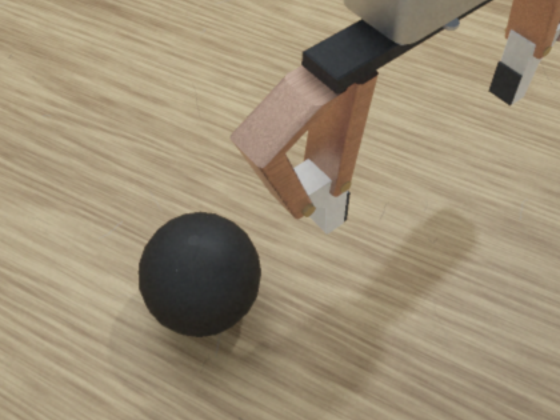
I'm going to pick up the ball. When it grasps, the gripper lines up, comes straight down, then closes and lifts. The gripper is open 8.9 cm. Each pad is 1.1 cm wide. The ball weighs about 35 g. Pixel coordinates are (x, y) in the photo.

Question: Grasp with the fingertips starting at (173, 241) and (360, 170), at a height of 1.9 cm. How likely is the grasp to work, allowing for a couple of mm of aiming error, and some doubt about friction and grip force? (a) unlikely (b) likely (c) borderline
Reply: a
